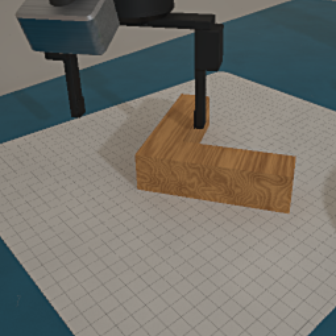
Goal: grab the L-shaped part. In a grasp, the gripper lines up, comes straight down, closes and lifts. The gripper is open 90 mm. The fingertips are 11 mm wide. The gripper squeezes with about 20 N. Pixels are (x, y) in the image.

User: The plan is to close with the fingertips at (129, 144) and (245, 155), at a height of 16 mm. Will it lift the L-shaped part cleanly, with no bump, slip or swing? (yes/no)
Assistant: yes
